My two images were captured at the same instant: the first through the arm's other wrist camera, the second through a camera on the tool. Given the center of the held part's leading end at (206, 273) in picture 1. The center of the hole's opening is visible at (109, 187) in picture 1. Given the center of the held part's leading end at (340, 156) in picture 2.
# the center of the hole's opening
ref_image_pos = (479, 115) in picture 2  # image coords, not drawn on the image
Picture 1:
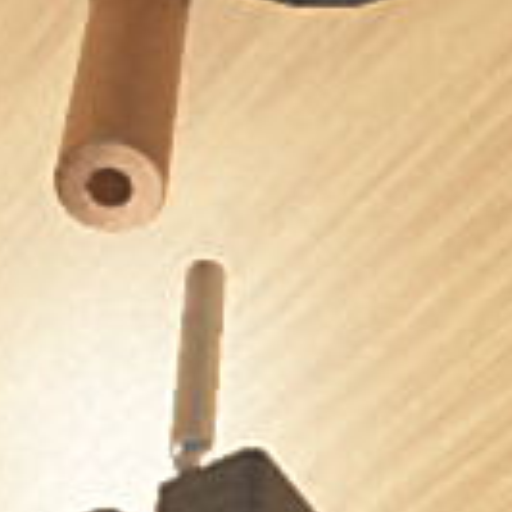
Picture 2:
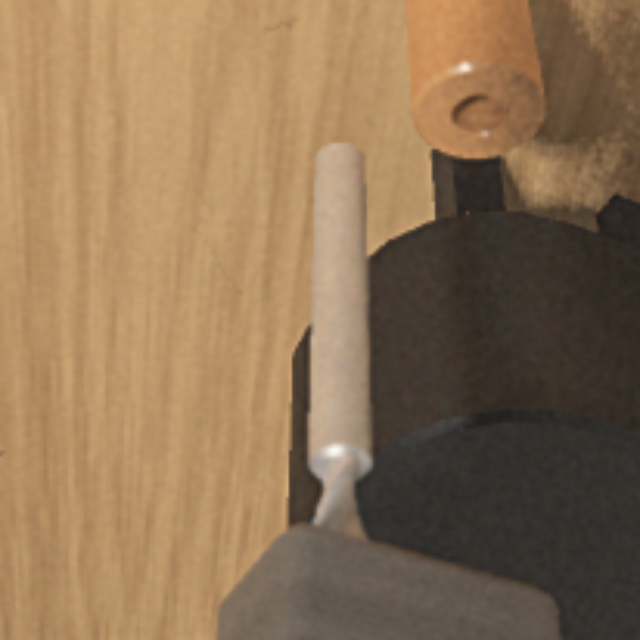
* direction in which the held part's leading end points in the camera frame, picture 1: [0.00, -0.70, 0.71]
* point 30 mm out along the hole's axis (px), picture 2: (523, 487)
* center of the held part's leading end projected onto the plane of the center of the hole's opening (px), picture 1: (208, 244)
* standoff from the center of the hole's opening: 4.5 mm
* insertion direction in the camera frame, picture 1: [0.00, -0.70, 0.71]
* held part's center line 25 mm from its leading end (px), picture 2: (340, 477)
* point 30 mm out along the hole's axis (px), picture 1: (74, 404)
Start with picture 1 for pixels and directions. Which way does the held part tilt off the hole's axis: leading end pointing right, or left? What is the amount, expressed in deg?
0 degrees
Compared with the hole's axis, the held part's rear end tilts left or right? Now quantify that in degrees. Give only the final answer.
0 degrees
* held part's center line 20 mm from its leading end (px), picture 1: (193, 417)
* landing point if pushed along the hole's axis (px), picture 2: (340, 112)
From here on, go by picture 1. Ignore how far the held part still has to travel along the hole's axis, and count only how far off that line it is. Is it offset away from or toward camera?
Away
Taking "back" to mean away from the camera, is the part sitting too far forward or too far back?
too far back
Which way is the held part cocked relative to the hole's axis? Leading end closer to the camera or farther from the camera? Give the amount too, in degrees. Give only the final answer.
0 degrees
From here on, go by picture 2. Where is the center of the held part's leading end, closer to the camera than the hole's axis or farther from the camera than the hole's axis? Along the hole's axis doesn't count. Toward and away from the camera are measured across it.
closer
